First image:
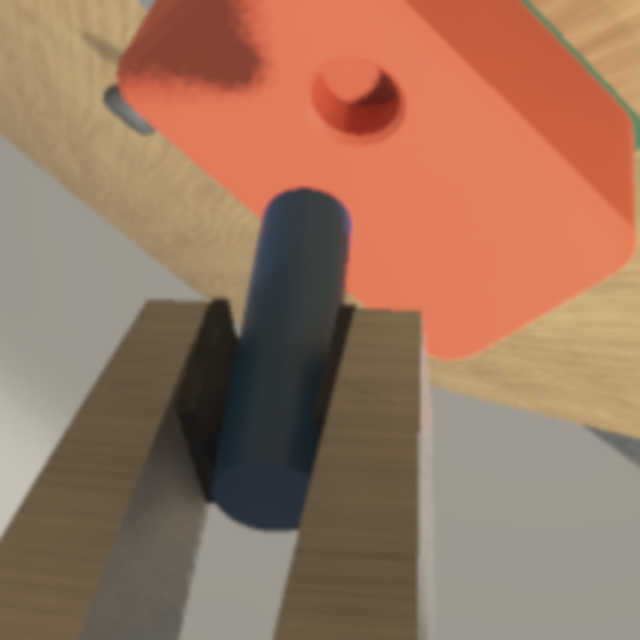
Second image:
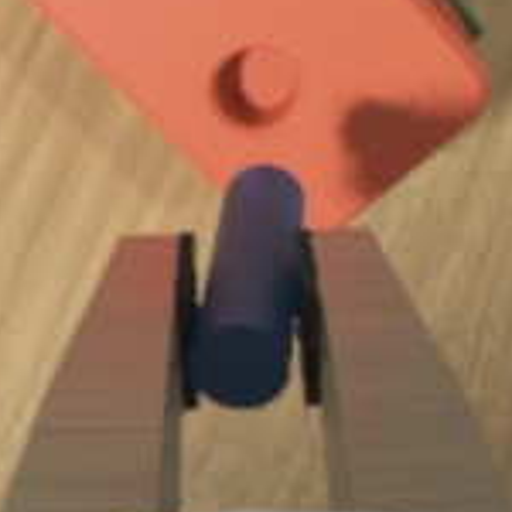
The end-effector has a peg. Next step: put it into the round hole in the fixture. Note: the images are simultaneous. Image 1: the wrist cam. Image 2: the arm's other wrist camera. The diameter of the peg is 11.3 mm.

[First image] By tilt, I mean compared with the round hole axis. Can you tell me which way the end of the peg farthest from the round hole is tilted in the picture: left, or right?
Right
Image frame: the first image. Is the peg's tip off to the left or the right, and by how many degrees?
The left, 5°
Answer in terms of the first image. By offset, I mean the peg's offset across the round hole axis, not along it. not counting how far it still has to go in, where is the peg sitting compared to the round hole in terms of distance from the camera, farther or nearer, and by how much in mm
nearer, 3 mm
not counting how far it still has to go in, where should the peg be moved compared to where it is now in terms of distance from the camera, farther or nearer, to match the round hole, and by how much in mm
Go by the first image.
farther, 3 mm
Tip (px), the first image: (307, 223)
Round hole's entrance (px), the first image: (353, 102)
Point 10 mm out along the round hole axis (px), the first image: (342, 142)
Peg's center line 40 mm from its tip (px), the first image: (271, 476)
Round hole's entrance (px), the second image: (256, 91)
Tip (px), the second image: (264, 201)
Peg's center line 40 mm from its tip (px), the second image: (241, 354)
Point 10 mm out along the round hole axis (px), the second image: (258, 115)
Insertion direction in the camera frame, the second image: [-0.03, -0.27, 0.96]
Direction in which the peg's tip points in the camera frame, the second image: [0.06, -0.28, 0.96]
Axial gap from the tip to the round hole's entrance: 32 mm
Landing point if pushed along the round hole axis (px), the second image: (258, 113)
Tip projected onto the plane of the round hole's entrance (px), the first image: (350, 81)
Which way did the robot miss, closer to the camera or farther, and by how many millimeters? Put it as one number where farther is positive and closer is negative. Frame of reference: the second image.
+4 mm
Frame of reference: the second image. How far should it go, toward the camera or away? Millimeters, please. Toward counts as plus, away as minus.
+4 mm
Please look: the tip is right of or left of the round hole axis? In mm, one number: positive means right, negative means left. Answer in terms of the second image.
0
